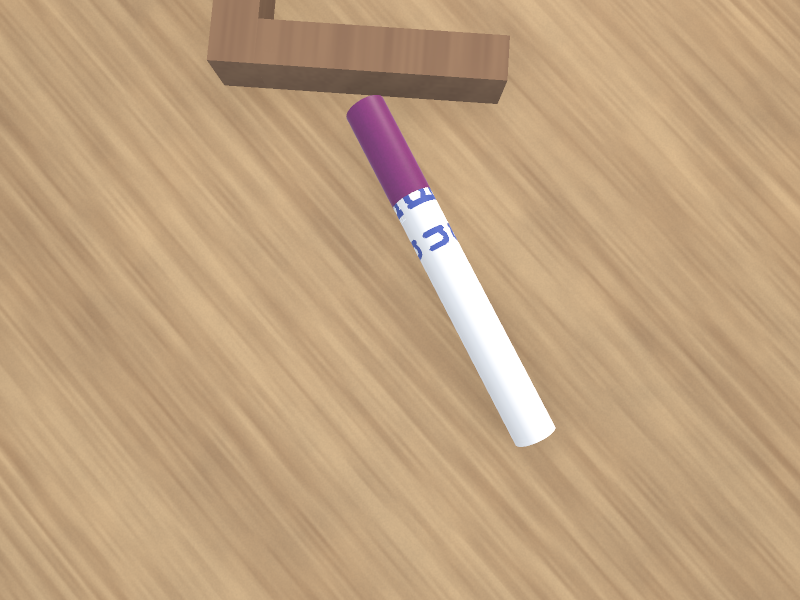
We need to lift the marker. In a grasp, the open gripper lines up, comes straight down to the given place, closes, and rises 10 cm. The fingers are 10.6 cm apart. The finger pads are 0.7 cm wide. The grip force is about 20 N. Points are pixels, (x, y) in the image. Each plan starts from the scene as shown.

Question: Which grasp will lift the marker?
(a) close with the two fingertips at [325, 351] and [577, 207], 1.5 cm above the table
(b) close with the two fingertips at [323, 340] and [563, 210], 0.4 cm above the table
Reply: (b)

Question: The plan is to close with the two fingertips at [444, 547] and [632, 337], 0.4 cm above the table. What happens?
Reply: A finger catches its edge, and pushes it aside.

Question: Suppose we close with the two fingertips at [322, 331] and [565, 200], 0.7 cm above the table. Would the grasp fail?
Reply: No.

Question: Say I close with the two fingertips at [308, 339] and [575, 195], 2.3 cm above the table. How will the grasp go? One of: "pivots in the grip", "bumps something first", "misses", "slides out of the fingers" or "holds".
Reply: misses

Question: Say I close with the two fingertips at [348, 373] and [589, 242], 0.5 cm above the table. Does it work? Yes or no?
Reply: Yes

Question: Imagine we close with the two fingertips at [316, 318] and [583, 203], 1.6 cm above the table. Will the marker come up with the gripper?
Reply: No.
